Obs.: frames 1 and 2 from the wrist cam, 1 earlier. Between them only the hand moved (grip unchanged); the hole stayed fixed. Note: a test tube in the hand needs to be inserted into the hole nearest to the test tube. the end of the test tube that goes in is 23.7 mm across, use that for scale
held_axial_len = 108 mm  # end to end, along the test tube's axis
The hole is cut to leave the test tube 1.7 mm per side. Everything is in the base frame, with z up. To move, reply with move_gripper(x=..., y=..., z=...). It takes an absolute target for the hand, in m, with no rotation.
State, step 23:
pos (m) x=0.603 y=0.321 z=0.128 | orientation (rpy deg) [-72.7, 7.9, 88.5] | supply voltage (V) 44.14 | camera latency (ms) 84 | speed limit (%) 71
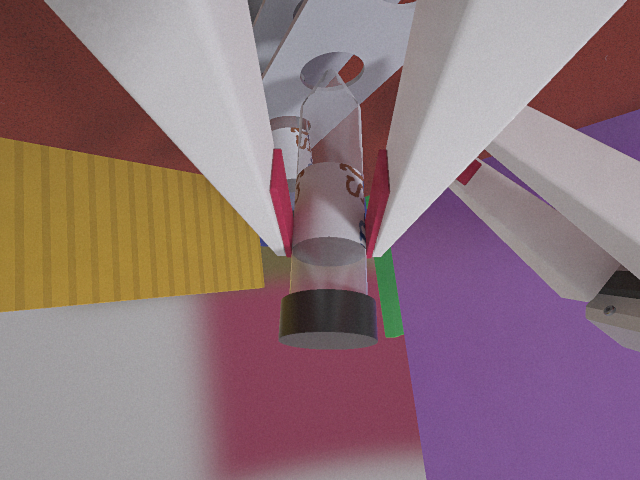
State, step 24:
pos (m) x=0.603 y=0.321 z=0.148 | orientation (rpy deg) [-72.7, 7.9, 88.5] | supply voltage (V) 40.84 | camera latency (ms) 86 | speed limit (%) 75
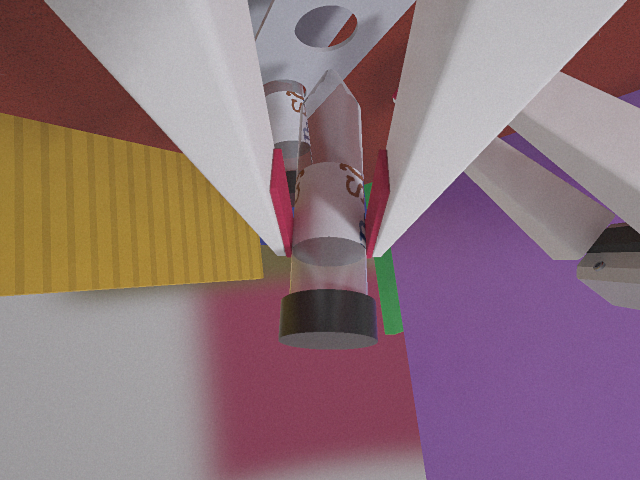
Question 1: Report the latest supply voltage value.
40.84 V
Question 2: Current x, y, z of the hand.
x=0.603 y=0.321 z=0.148
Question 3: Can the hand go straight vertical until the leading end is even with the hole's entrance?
move_gripper(x=0.603, y=0.321, z=0.127)
